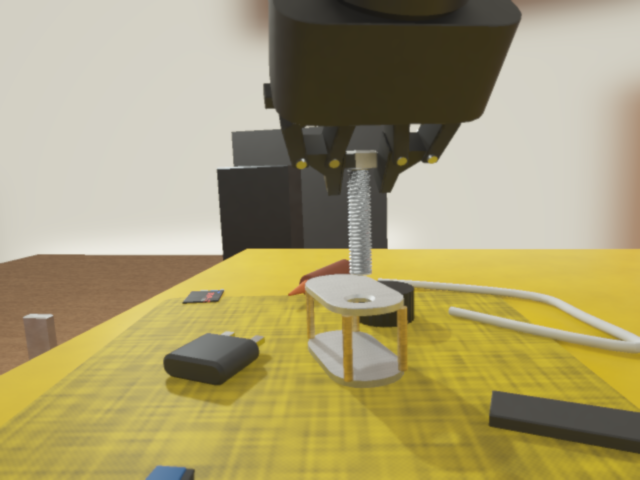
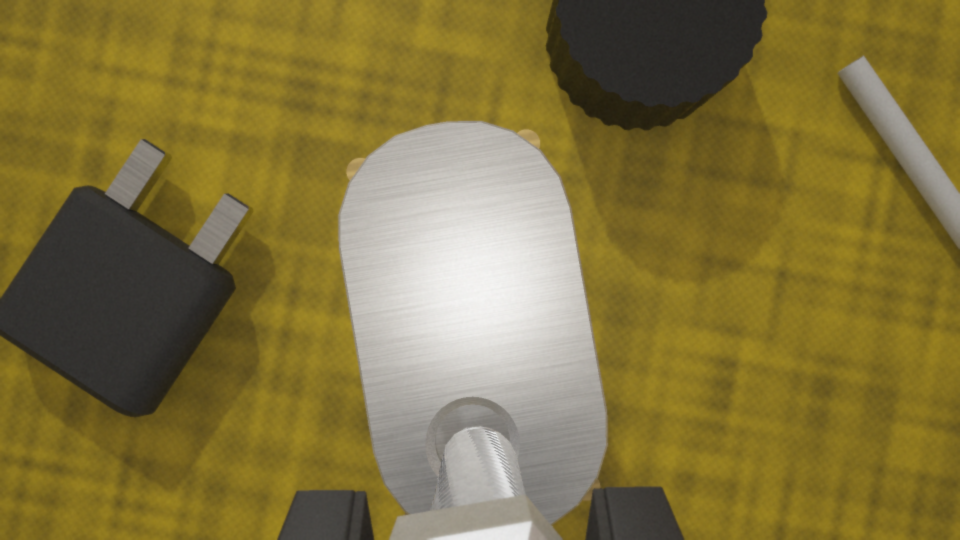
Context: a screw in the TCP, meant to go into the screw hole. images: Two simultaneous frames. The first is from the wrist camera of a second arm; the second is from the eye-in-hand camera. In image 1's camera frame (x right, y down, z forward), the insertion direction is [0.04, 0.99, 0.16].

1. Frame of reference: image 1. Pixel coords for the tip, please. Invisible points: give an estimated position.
[360, 273]
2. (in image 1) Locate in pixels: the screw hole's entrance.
[359, 298]
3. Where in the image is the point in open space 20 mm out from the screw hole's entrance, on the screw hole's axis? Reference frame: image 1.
[358, 260]
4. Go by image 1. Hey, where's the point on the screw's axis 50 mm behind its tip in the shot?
[358, 175]
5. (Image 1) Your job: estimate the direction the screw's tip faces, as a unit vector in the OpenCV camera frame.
[0.04, 0.99, 0.16]
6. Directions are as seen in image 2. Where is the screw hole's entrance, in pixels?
[472, 444]
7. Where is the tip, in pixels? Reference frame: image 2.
[479, 463]
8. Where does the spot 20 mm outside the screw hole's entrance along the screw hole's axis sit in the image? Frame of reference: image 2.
[471, 473]
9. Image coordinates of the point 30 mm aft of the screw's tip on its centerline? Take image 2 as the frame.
[479, 525]
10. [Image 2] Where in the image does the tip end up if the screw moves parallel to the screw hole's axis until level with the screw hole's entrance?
[479, 444]
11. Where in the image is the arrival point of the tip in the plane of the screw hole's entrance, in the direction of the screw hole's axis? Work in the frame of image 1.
[361, 298]
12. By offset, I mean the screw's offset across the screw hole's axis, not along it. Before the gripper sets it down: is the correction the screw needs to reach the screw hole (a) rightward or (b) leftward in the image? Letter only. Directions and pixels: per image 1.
b
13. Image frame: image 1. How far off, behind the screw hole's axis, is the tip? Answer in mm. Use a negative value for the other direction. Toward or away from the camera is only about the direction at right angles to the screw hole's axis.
0.2
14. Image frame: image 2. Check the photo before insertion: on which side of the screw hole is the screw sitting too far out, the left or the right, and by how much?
The right, 1.1 mm
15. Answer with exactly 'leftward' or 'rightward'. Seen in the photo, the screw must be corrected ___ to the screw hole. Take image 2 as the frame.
leftward
